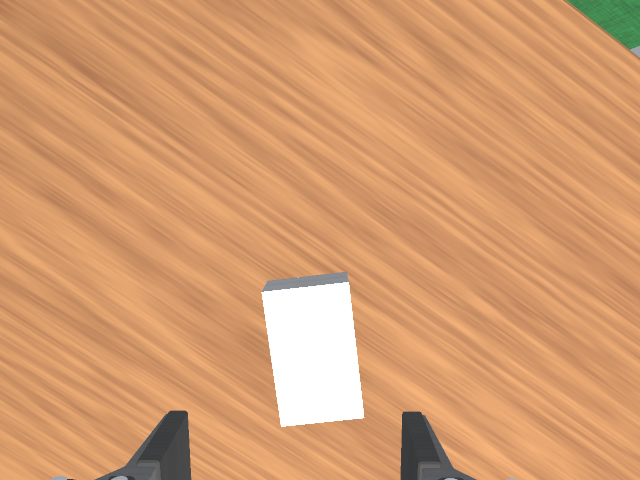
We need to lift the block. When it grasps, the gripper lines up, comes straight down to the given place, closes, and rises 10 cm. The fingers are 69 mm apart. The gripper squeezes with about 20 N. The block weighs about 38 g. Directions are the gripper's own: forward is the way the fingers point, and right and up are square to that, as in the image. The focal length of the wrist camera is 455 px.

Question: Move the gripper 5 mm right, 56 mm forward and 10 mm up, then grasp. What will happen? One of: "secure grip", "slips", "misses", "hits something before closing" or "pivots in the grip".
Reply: secure grip
